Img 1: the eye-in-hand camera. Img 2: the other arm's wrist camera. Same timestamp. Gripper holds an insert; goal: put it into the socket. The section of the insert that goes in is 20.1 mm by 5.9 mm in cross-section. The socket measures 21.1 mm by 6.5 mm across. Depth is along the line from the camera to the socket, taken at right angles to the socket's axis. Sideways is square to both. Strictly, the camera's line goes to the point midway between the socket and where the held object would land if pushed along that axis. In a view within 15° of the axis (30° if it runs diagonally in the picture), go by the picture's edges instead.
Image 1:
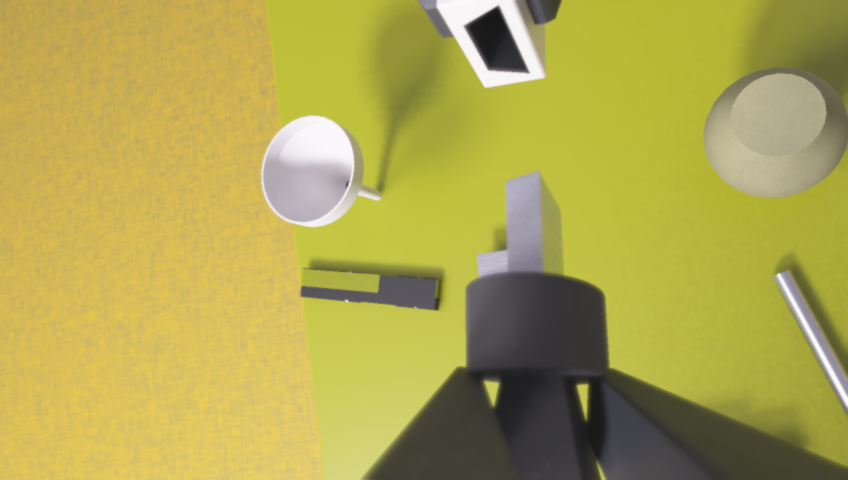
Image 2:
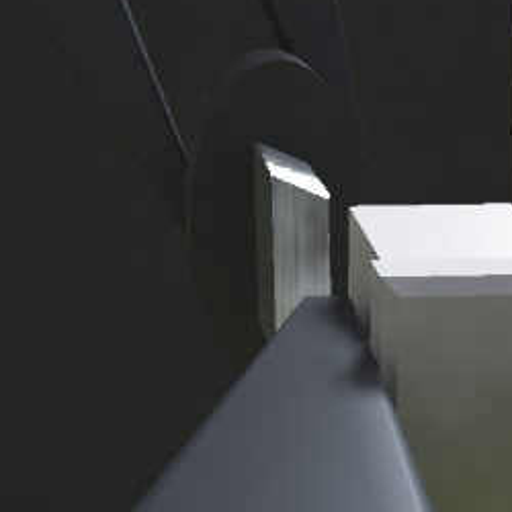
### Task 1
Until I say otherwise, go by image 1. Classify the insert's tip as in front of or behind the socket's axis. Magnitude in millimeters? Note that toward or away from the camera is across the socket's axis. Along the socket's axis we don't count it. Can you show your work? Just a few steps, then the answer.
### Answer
Image 1: tip at (533, 192), socket at (495, 45)
Image 2: tip at (301, 267), socket at (426, 376)
Let g be the gap along the axis, d the offset away from image 1's camera, and s the offset to the right in image 1
s ≈ 6.2 mm
In image 1 it looks 23.6 mm out along the axis: 0.83 g + 0.55 d - 0.02 s = 23.6
In image 2 it looks 14.7 mm out along the axis: 0.41 g - 0.89 d + 0.22 s = 14.7
Solving: g = 29.5 mm, d = -1.4 mm
So: 1.4 mm in front
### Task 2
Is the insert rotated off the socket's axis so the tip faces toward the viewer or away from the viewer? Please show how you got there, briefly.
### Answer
If it were straight, the insert would be seen about 69° from end-on
It's seen about 71° from end-on
Its back end leans 71 - 69 = 2° away from the viewer, so its tip points toward the viewer
So: toward
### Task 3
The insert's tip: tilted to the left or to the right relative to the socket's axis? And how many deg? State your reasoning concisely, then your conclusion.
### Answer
Tip at (533, 192)
30 mm back along its center line: (539, 376)
If it were straight, that would be at (535, 375)
The difference has a component of 4.1 px to the right
At about 6.61 px/mm, that's 4.1 / 6.61 = 0.6 mm
Its back end leans asin(0.6 / 30) = 1° that way, so its tip points to the left
So: 1 degree left
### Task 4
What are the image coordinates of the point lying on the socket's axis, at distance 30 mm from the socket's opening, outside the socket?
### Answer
(495, 199)
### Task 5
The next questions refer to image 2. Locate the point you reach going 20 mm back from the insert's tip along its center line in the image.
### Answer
(279, 222)
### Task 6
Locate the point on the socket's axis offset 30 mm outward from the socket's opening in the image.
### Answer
(365, 264)
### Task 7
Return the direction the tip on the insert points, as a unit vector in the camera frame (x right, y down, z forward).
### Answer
[0.06, 0.08, -0.99]
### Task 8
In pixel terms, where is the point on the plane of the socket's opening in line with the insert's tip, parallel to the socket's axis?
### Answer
(345, 378)
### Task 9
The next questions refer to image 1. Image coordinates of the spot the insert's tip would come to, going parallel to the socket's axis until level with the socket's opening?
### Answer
(530, 39)
